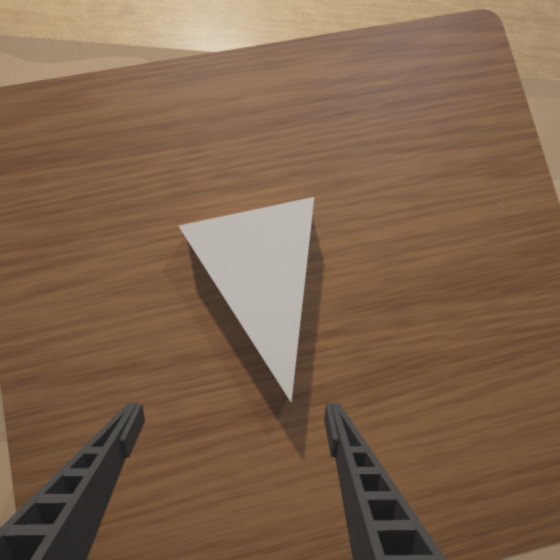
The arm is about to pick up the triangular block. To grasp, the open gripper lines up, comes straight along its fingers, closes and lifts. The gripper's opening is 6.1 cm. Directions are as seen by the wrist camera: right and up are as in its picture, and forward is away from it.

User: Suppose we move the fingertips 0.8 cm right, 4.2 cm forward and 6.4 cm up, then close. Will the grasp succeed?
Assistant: No.

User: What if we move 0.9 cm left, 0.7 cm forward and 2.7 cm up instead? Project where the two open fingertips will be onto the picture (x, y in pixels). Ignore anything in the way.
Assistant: (126, 328) and (296, 330)

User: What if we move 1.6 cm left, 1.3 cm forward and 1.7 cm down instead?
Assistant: (115, 442) and (277, 441)

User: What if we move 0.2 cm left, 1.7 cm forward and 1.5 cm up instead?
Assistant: (158, 354) and (314, 355)

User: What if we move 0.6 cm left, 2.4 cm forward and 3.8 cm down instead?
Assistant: (154, 479) and (302, 478)
